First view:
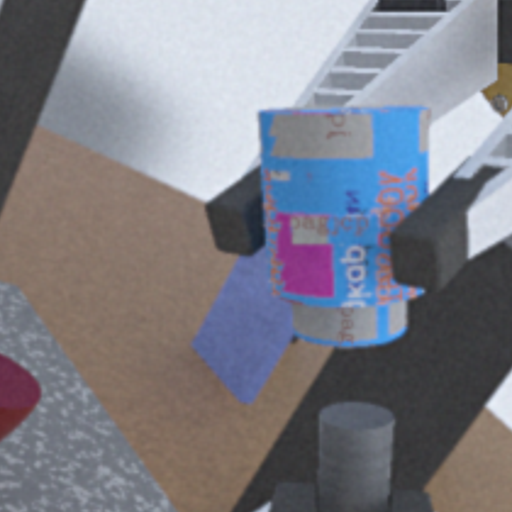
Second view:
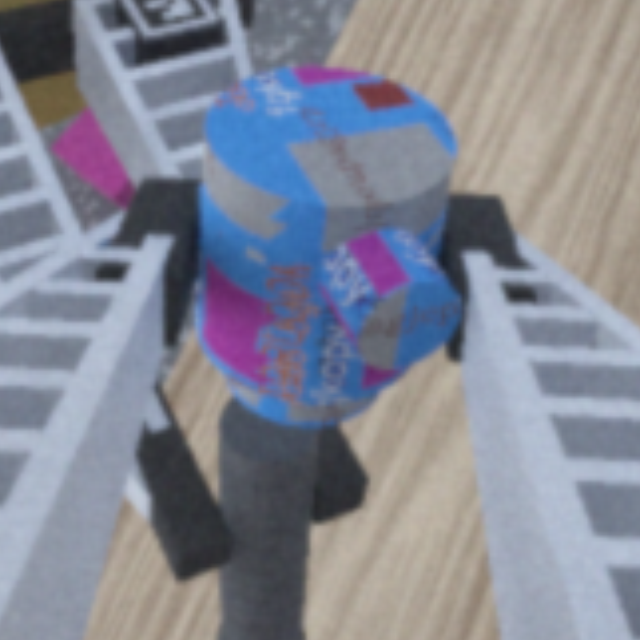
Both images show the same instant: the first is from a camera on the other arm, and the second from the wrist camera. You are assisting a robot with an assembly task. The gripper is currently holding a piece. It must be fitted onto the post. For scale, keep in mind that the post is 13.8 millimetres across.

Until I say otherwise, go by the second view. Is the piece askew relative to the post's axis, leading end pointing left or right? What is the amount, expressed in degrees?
Left, 2°
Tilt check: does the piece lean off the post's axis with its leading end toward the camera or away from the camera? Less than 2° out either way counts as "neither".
Toward
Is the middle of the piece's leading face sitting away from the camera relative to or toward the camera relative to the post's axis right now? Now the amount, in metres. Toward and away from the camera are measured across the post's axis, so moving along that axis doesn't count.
Toward, 0.0033 m
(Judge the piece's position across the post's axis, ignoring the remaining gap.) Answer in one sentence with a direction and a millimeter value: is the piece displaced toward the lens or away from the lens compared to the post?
It is displaced 3.3 mm toward the lens.
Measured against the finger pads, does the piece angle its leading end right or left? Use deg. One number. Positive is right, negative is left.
-3
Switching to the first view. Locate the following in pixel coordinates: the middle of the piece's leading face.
[349, 329]
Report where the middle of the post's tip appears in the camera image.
[356, 415]
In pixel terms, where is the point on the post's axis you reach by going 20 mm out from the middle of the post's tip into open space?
[361, 309]
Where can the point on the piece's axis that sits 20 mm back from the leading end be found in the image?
[346, 215]
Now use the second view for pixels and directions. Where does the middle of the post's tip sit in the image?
[269, 421]
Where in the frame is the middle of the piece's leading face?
[304, 368]
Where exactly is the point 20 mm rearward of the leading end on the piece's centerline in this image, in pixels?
[318, 246]
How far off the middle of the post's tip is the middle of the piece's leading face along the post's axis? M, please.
0.0149 m
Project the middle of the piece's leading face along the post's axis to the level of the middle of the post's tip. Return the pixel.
[299, 442]
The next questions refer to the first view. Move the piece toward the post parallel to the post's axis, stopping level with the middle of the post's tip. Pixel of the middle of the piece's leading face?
[346, 405]
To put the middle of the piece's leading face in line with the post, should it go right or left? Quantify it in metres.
Right, 0.0021 m
